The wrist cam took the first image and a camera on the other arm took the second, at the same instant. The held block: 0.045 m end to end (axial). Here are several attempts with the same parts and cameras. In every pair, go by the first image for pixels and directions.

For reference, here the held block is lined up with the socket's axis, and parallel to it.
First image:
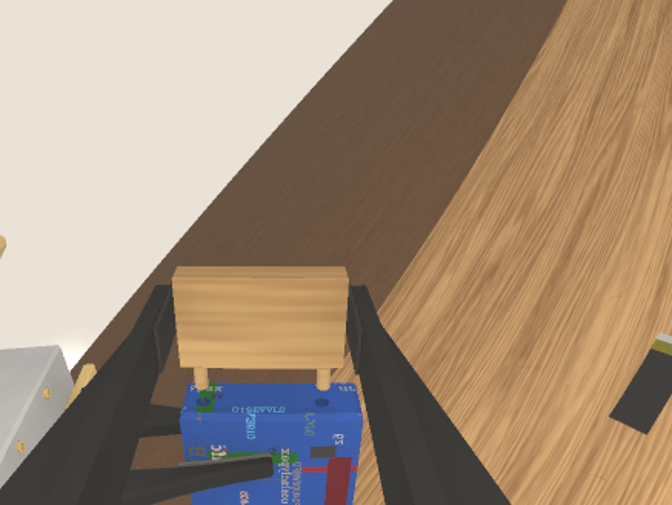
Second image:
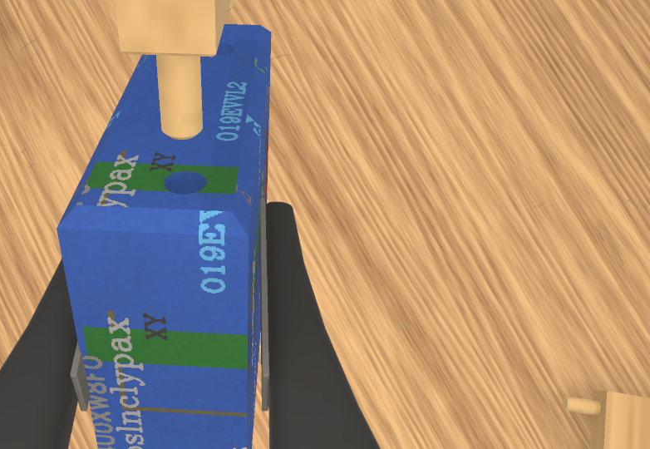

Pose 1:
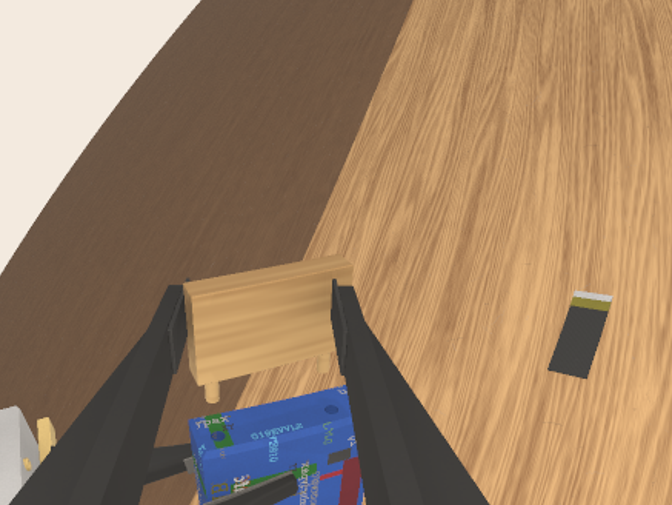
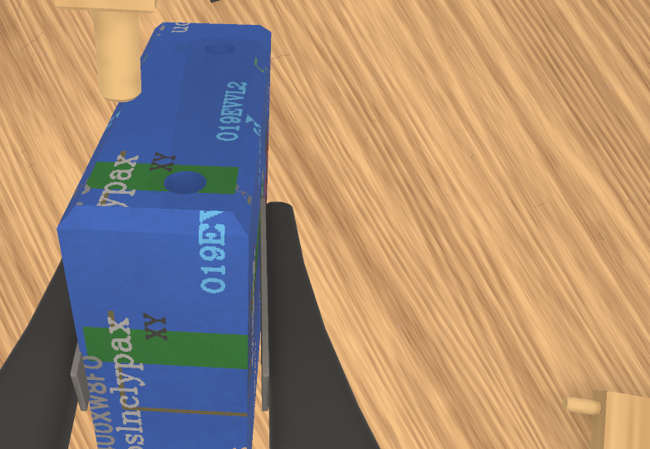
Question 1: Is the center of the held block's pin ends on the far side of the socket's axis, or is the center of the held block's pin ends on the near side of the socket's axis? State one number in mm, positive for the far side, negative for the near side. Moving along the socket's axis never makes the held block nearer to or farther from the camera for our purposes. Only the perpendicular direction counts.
8.1
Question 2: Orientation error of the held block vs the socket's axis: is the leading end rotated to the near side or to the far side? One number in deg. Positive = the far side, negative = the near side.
2
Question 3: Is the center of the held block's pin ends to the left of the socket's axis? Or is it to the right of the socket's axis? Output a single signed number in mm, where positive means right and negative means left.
-2.3
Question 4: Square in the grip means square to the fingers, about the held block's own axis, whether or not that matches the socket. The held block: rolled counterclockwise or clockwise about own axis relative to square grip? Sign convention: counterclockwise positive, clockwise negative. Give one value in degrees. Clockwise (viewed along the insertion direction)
25
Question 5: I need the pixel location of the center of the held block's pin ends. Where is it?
(269, 385)
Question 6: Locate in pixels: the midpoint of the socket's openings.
(276, 423)
